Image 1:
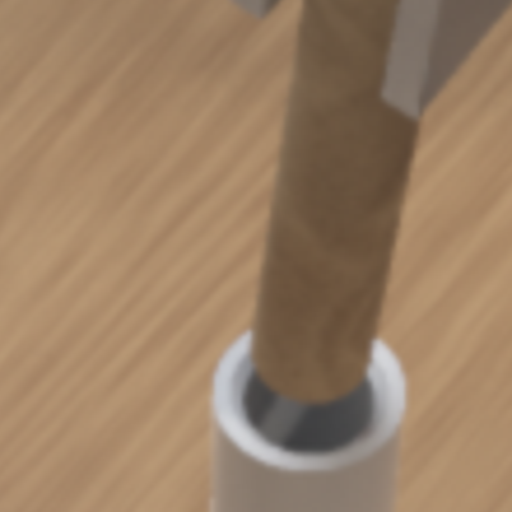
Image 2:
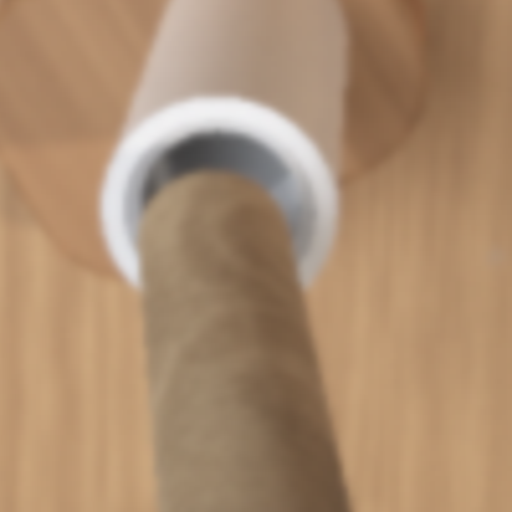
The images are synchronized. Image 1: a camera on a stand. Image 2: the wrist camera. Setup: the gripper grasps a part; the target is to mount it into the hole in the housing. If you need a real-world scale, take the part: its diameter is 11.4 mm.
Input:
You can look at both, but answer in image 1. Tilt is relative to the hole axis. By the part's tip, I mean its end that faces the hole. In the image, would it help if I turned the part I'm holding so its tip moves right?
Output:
Yes
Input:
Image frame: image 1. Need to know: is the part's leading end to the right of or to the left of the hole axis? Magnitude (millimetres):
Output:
0.1 mm left
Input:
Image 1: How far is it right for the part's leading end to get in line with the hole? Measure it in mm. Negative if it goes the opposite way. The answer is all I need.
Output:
0.1
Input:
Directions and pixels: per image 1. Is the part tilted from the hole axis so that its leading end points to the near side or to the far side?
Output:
Far side
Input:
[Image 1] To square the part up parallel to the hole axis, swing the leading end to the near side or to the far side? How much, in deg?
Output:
8 degrees to the near side
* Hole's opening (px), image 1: (309, 392)
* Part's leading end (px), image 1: (310, 348)
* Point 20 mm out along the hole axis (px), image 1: (316, 259)
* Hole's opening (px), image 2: (219, 211)
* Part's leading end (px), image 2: (213, 241)
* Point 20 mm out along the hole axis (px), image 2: (201, 299)
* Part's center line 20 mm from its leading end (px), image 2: (231, 360)
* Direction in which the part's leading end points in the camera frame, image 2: [0.00, -0.31, 0.95]
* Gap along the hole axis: 7.0 mm
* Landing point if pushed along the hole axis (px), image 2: (218, 213)
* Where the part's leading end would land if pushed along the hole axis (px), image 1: (308, 393)
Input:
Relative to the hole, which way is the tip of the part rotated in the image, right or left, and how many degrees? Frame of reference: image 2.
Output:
Left, 8 degrees
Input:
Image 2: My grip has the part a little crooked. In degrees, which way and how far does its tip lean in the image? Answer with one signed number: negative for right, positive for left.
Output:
8°
